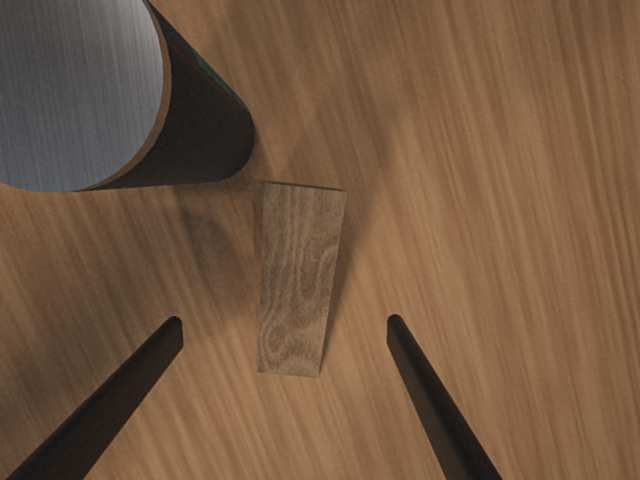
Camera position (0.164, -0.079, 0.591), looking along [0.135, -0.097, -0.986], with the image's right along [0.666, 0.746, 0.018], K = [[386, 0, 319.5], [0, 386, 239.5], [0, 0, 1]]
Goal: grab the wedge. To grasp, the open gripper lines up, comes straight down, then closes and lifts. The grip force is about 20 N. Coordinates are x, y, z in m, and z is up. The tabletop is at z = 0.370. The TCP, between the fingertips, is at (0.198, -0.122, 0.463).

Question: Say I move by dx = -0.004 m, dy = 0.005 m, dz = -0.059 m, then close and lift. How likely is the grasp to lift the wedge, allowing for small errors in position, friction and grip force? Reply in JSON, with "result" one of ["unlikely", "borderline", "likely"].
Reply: {"result": "unlikely"}
